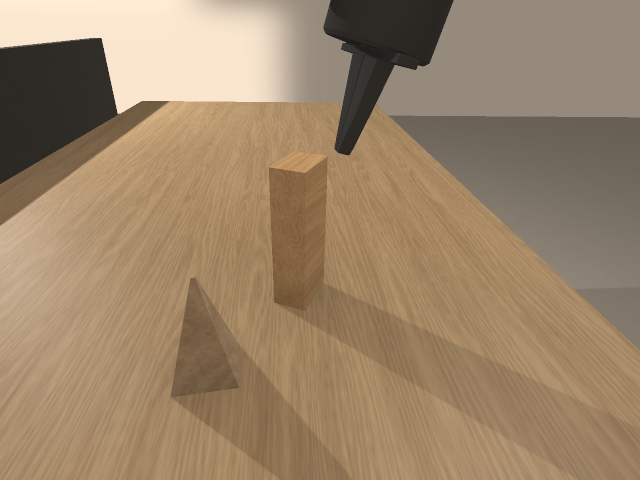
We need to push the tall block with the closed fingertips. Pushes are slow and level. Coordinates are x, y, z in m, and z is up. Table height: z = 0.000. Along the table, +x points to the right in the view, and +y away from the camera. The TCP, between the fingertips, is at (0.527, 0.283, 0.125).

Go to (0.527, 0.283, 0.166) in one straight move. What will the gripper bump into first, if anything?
Nothing
